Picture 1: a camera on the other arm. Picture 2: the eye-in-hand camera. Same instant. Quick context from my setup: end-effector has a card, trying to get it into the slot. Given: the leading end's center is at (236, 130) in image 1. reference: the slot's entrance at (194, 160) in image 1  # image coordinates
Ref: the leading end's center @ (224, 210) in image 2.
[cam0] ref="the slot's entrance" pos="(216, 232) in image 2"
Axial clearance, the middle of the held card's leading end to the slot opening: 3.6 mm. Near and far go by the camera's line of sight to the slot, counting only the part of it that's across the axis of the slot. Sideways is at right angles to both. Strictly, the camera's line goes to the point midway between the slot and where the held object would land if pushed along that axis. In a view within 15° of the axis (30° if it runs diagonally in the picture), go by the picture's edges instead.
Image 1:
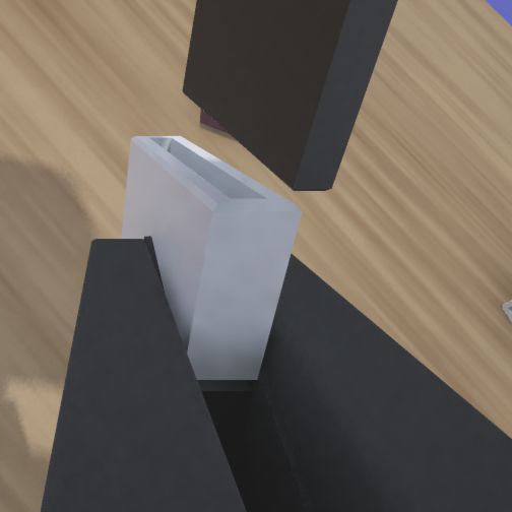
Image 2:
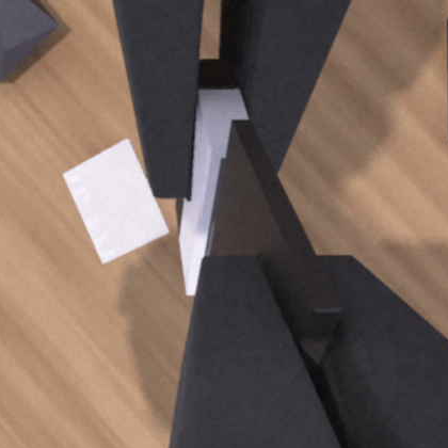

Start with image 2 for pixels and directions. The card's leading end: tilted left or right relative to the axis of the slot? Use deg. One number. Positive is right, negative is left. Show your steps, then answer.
Leading end at (224, 210)
10 mm back along its center line: (239, 257)
If it were straight, that would be at (236, 265)
The difference has a component of 4.4 px right
At about 8.87 px/mm, that's 4.4 / 8.87 = 0.5 mm
Its back end leans asin(0.5 / 10) = 3° that way, so its leading end points left
Answer: -3

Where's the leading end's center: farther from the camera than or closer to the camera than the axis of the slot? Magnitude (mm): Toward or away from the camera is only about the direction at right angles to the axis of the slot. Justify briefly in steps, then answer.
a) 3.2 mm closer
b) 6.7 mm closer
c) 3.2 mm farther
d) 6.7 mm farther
Image 2: leading end at (224, 210), slot at (216, 232)
Image 1: leading end at (236, 130), slot at (194, 160)
Let g be the gap along the axis, d the offset away from image 2's camera, and s the offset to the right in image 2
s ≈ 1.6 mm
In image 2 it looks -2.5 mm out along the axis: 0.68 g + 0.74 d - 0.01 s = -2.5
In image 1 it looks 2.4 mm out along the axis: 0.98 g + 0.15 d - 0.11 s = 2.4
Solving: g = 3.7 mm, d = -6.7 mm
Answer: b

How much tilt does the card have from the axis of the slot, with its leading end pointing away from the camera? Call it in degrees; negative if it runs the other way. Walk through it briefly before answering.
If it were straight, the card would be seen about 41° from end-on
It's seen about 34° from end-on
Its back end leans 41 - 34 = 7° closer to the camera, so its leading end points farther from the camera
Answer: 7

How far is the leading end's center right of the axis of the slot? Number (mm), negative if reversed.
1.6

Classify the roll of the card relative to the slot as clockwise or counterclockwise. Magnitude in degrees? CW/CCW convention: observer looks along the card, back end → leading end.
1° clockwise

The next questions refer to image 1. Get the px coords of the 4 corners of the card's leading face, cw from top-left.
(181, 93), (204, 93), (330, 192), (291, 192)

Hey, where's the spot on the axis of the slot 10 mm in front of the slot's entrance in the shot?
(214, 33)

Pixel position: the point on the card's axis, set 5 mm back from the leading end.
(253, 55)

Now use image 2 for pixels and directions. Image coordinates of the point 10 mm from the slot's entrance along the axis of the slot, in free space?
(226, 283)

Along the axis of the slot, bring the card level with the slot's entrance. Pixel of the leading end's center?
(220, 192)

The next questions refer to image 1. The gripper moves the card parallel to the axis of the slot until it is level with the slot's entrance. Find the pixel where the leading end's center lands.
(227, 179)

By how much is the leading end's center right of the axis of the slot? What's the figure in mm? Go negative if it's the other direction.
2.8
